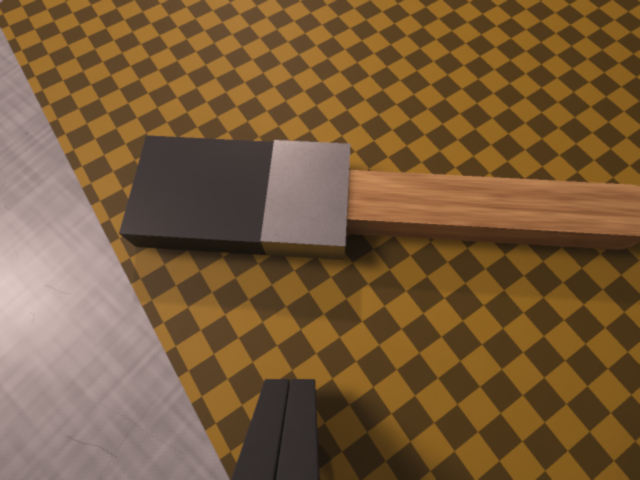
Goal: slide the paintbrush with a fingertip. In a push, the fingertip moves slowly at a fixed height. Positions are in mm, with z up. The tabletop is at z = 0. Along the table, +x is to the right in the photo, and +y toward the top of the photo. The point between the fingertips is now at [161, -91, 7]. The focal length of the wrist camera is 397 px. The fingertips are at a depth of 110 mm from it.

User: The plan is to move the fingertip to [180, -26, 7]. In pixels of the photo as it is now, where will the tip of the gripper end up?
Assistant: [351, 194]

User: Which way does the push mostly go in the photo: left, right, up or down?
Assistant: up

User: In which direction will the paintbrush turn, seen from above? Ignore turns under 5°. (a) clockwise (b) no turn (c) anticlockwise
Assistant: b
